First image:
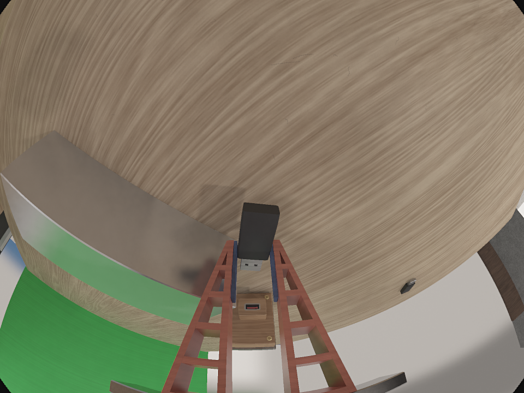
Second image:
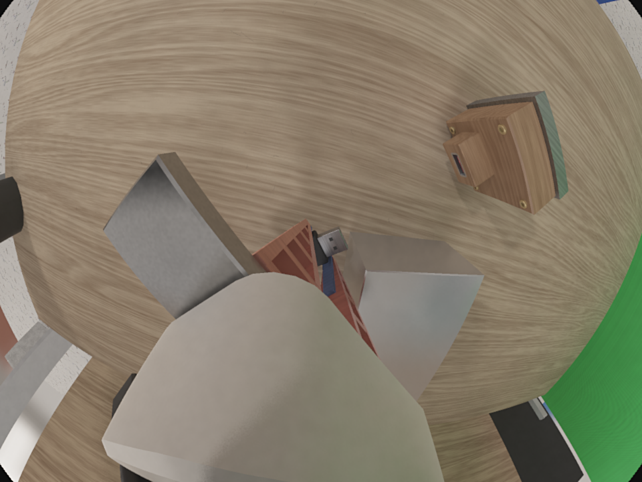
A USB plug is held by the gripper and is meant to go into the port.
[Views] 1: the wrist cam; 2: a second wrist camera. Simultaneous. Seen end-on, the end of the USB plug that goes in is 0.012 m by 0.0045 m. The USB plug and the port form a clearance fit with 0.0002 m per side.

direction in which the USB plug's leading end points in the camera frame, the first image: [-0.16, 0.84, 0.51]

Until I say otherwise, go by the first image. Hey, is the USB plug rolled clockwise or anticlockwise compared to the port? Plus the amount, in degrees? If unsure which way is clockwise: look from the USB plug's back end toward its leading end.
0 degrees

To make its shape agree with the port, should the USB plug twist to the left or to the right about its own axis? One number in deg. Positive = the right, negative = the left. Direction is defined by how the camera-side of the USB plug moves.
0
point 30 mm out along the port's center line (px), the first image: [251, 294]
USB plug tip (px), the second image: [343, 237]
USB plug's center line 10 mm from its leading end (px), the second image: [325, 244]
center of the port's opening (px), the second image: [458, 164]
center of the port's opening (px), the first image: [252, 306]
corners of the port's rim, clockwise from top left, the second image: [452, 154], [457, 154], [465, 175], [460, 174]
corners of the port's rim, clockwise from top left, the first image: [245, 304], [259, 304], [259, 309], [245, 309]
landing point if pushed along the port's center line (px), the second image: [459, 165]

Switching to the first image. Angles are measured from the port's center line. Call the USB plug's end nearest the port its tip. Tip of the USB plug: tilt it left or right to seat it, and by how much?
Right by 8°

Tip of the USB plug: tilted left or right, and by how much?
Left by 8°
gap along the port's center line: 74 mm
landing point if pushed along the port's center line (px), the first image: [252, 307]
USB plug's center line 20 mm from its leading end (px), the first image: [254, 245]

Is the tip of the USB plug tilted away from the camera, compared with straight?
No
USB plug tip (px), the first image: [250, 267]
